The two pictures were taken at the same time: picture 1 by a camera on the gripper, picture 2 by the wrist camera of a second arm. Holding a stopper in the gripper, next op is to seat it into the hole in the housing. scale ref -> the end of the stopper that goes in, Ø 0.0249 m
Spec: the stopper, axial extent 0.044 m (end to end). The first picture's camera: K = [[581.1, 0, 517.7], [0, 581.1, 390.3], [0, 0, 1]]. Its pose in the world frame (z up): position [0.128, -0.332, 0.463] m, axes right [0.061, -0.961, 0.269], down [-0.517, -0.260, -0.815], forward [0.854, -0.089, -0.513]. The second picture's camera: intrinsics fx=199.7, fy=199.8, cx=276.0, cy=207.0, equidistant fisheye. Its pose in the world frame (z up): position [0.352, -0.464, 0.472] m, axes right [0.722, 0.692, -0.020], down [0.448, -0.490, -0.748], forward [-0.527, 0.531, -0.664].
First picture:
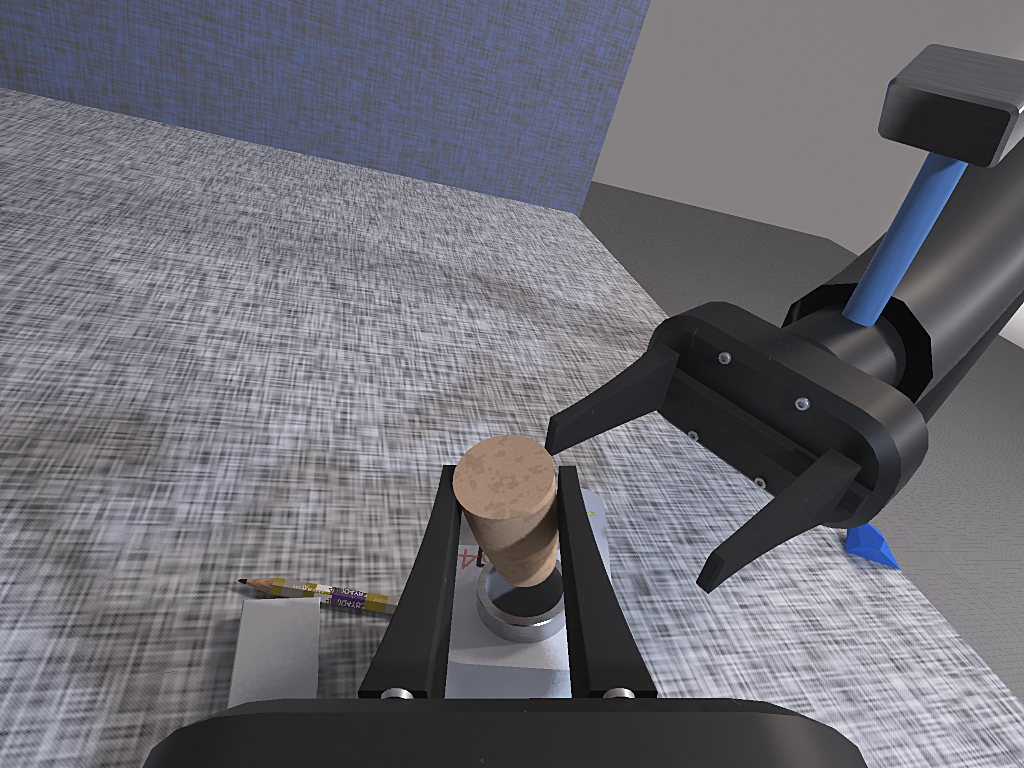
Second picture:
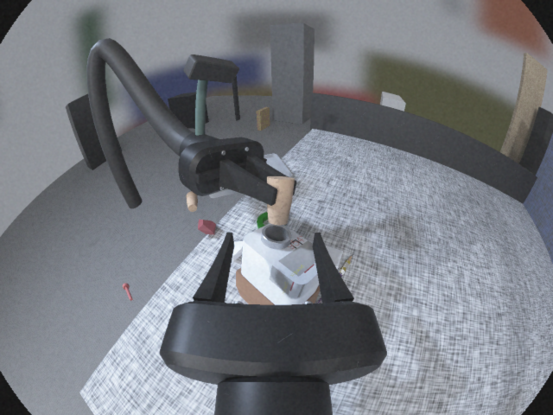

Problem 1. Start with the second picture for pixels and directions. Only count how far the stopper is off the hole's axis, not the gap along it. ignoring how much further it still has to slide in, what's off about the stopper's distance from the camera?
it's too far
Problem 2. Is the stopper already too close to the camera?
No
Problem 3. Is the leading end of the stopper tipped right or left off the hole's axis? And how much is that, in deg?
Right, 7°
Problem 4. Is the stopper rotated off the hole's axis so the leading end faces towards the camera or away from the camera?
Towards
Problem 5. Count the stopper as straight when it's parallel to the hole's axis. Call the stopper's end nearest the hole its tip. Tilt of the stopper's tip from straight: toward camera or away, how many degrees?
Toward, 15°
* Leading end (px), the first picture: (525, 557)
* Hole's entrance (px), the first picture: (524, 584)
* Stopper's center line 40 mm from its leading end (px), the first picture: (505, 483)
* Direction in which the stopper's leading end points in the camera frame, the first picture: [0.14, 0.69, 0.71]
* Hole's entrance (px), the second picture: (276, 233)
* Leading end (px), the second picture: (277, 221)
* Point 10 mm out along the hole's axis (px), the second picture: (278, 225)
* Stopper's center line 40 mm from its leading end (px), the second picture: (280, 181)
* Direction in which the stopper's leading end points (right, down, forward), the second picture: [-0.06, 0.97, 0.25]
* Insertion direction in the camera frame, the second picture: [-0.16, 0.85, 0.50]
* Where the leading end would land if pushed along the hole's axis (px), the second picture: (275, 232)
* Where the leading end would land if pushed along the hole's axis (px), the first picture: (524, 587)
